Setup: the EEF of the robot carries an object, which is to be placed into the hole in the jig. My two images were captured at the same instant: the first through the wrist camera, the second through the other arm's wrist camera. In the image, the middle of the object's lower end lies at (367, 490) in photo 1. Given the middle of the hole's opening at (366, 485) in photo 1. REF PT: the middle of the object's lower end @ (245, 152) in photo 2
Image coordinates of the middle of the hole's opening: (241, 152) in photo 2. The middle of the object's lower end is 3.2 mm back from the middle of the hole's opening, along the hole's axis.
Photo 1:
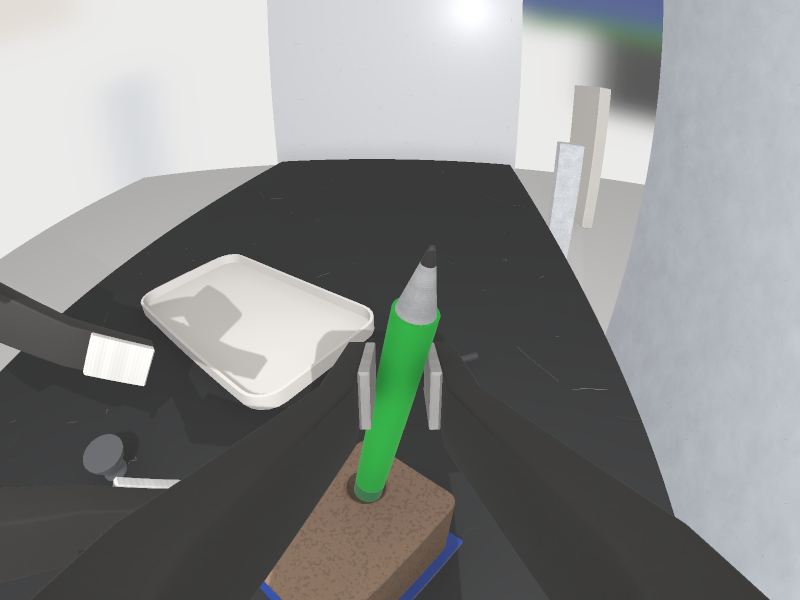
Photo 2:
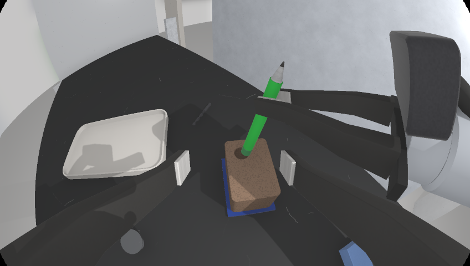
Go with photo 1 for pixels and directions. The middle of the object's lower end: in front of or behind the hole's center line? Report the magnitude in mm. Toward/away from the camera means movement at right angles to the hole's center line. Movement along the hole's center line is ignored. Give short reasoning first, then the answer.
Photo 1: bottom at (367, 490), hole at (366, 485)
Photo 2: bottom at (245, 152), hole at (241, 152)
Let g be the gap along the axis, d the offset away from photo 1's camera, and s the offset to the right in photo 1
s ≈ 0.4 mm
In photo 1 it looks -2.1 mm out along the axis: 0.52 g + 0.85 d = -2.1
In photo 2 it looks 4.1 mm across the axis (right is positive): -0.9 d + 0.43 s = 4.1
Solving: g = 3.1 mm, d = -4.4 mm
Final answer: In front, 4.4 mm
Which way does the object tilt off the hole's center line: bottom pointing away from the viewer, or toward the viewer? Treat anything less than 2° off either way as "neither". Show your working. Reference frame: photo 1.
If it were straight, the object would be seen about 31° from end-on
It's seen about 25° from end-on
Its tail end leans 31 - 25 = 6° toward the viewer, so its bottom points away from the viewer
Final answer: Away
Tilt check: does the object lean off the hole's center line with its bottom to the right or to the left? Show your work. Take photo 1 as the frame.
Bottom at (367, 490)
50 mm back along its center line: (389, 411)
If it were straight, that would be at (355, 396)
The difference has a component of 31.2 px to the right
At about 3.76 px/mm, that's 31.2 / 3.76 = 8.3 mm
Its tail end leans asin(8.3 / 50) = 10° that way, so its bottom points to the left
Final answer: Left
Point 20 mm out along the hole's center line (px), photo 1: (361, 455)
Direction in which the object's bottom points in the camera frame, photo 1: [-0.18, 0.79, 0.59]
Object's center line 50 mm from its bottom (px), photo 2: (261, 115)
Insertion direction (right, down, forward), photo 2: [-0.04, 0.65, 0.76]
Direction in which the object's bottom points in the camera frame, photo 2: [-0.22, 0.69, 0.69]
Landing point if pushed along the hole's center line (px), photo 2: (245, 154)
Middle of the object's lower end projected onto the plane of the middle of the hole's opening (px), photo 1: (368, 494)
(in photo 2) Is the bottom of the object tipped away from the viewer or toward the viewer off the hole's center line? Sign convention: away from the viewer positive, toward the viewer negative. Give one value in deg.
-6
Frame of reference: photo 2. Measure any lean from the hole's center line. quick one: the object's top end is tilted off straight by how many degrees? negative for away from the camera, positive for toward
-6°
